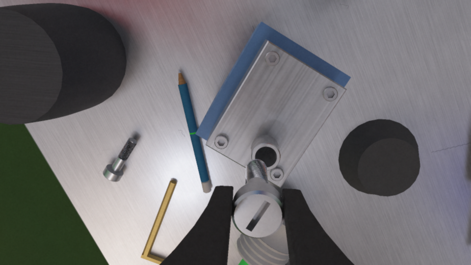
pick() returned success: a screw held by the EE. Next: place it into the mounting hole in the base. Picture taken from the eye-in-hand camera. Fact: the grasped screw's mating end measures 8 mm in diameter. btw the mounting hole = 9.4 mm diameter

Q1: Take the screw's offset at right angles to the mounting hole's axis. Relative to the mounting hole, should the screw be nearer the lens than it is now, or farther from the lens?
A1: Farther

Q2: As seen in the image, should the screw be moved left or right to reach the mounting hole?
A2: Right
